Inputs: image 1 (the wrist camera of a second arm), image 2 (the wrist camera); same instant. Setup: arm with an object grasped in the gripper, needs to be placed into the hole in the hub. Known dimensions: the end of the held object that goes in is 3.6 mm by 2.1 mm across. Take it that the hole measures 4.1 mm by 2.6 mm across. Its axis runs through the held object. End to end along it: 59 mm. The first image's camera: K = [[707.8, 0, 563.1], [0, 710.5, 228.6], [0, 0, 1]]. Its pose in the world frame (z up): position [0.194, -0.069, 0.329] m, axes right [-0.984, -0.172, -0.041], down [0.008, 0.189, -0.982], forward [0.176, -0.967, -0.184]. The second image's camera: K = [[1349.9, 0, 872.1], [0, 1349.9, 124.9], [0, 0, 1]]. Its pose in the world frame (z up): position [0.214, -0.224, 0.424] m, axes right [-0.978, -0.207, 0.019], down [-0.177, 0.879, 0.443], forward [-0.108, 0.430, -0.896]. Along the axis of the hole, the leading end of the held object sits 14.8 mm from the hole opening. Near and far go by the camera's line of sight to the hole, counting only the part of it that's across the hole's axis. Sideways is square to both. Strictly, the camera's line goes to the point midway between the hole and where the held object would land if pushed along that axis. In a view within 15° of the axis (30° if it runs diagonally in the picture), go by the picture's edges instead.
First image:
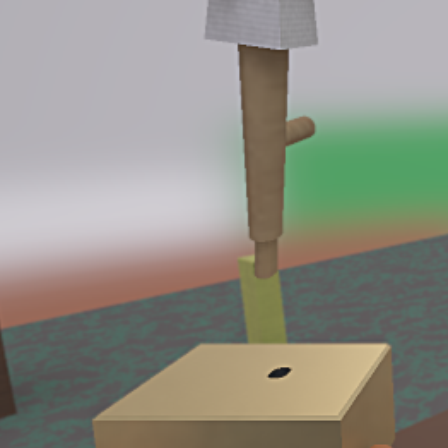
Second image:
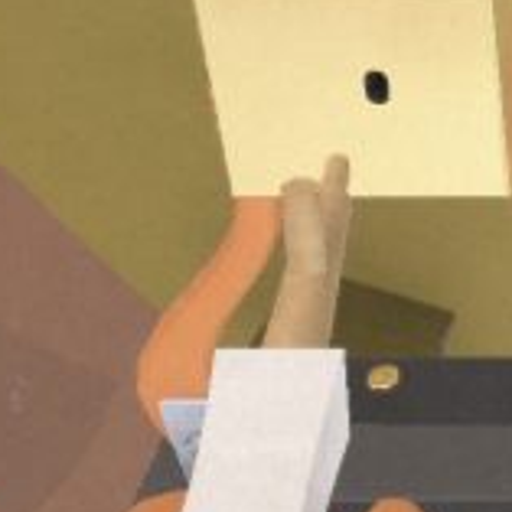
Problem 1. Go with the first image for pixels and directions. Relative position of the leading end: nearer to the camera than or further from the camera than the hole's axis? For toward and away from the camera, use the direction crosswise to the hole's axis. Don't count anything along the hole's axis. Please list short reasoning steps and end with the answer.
The first image: leading end at (266, 273), hole at (279, 372)
The second image: leading end at (338, 167), hole at (376, 87)
Let g be the gap along the axis, d the offset away from the first image's camera, and s the offset to the right in the first image
s ≈ -0.7 mm
In the first image it looks 13.3 mm out along the axis: 0.94 g + 0.35 d = 13.3
In the second image it looks 1.0 mm across the axis (right is positive): -0.84 d + 0.54 s = 1.0
Solving: g = 14.8 mm, d = -1.6 mm
Final answer: Nearer

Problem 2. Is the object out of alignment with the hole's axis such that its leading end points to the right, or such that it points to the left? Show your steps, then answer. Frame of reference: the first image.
Leading end at (266, 273)
30 mm back along its center line: (264, 46)
If it were straight, that would be at (247, 44)
The difference has a component of 15.9 px to the right
At about 8.74 px/mm, that's 15.9 / 8.74 = 1.8 mm
Its tail end leans asin(1.8 / 30) = 3° that way, so its leading end points to the left
Final answer: Left

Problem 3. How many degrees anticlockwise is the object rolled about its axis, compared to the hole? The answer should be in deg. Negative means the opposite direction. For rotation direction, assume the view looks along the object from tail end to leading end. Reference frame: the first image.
-6

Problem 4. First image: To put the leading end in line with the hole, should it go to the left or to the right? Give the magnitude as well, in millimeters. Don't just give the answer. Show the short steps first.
Leading end at (266, 273), hole at (279, 372)
Gap along the axis ≈ 14.8 mm
Pushed straight in, it lands at (274, 377)
Its miss has a component of 5.3 px to the left
Scale that way ≈ 7.74 px/mm
Offset = 5.3 / 7.74 = 0.7 mm
Final answer: Right, 0.7 mm

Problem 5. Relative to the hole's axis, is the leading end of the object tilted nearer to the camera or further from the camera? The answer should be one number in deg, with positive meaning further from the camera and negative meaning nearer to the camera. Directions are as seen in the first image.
+10

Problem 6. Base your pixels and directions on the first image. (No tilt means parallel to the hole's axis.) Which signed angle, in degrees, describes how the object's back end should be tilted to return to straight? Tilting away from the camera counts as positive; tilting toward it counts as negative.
+10°

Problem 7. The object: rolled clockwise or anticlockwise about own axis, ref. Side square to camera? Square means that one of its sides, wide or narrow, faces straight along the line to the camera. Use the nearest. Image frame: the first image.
Clockwise
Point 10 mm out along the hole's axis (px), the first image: (274, 304)
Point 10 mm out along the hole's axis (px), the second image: (350, 129)
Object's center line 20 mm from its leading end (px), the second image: (306, 305)
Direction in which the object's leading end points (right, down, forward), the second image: [-0.18, -0.56, 0.81]
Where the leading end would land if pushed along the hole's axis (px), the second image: (379, 102)
